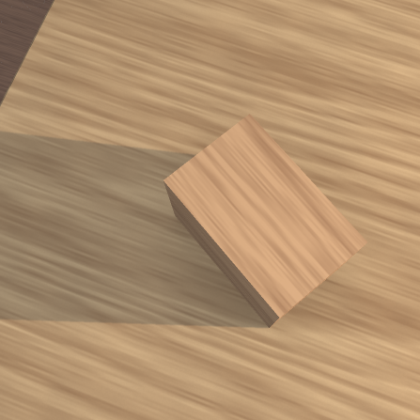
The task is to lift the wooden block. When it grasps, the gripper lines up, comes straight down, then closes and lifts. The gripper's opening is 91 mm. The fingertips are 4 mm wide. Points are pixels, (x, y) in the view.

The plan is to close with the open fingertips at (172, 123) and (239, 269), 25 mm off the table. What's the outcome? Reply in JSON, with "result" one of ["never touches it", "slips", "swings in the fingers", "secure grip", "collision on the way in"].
{"result": "collision on the way in"}
